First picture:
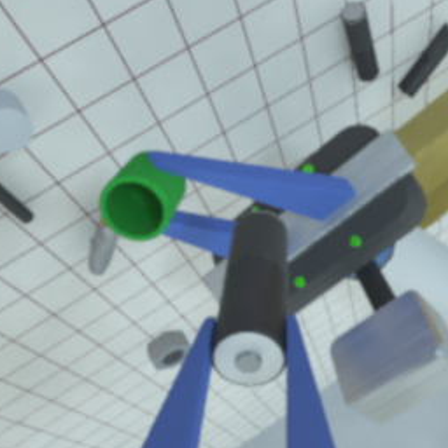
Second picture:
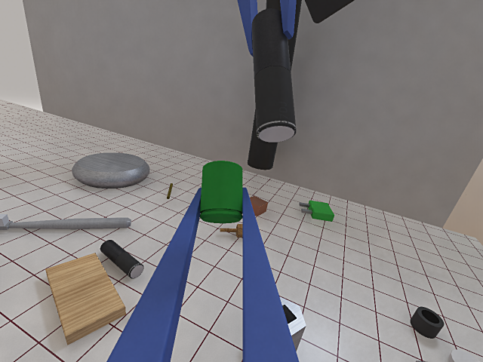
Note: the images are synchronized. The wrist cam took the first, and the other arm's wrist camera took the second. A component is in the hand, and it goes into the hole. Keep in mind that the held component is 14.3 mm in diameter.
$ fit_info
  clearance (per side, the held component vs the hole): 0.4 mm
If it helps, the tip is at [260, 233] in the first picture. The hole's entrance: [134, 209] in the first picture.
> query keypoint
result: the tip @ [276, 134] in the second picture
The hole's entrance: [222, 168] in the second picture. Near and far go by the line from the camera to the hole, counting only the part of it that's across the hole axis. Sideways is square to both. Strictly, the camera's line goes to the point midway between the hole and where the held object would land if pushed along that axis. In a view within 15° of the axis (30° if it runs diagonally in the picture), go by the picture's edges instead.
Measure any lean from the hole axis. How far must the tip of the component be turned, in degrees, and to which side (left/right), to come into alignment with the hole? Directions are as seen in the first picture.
3 degrees, right

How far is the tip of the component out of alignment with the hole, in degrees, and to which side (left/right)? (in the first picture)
3 degrees, left

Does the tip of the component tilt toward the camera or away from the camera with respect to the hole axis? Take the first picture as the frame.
Toward

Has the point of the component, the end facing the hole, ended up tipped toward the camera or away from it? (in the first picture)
Toward the camera
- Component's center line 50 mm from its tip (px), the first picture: [248, 359]
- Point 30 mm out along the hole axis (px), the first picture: [97, 261]
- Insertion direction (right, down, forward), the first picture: [-0.01, -0.52, 0.86]
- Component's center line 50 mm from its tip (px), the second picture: [268, 24]
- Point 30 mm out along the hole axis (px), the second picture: [224, 113]
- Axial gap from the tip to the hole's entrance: 2.9 mm
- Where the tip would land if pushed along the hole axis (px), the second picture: [276, 141]
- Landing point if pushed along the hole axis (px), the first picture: [261, 229]

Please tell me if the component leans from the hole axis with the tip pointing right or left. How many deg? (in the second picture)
Right, 2°

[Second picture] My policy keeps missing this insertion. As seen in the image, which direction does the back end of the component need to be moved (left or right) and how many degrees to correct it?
Right, 2 degrees
